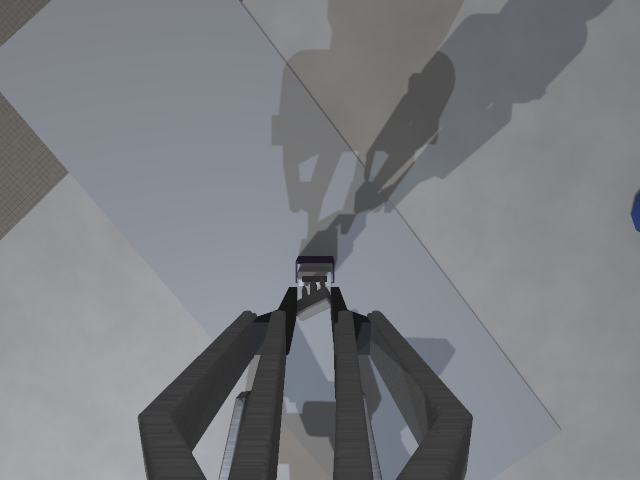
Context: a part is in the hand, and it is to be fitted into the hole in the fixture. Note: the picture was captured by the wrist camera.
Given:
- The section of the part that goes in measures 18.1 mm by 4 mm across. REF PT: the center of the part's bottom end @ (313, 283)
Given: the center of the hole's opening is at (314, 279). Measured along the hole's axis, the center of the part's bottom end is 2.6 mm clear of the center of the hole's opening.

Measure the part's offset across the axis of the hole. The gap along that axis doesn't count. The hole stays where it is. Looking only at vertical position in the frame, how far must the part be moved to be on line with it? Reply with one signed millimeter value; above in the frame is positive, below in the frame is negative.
+3 mm

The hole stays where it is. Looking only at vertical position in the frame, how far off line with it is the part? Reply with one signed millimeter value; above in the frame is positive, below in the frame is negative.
-3 mm

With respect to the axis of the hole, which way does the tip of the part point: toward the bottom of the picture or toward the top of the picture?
Up

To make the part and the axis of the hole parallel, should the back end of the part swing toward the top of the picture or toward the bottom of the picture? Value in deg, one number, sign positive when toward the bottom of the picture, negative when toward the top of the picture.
-11

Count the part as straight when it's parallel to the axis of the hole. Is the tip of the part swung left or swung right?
It's swung left.

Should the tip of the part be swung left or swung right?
It should be swung right.

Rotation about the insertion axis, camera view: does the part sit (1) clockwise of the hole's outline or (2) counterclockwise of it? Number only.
2

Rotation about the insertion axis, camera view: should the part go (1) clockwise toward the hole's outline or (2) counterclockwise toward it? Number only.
1

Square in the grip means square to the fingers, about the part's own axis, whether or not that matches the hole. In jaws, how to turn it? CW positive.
+28°

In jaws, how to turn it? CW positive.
+28°
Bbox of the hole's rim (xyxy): [301, 275, 327, 282]
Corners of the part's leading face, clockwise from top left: (302, 286), (321, 276), (324, 280), (305, 290)
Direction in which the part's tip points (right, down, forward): [-0.04, -0.29, 0.96]
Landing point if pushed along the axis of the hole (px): (313, 282)
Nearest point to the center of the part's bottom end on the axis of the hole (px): (314, 279)
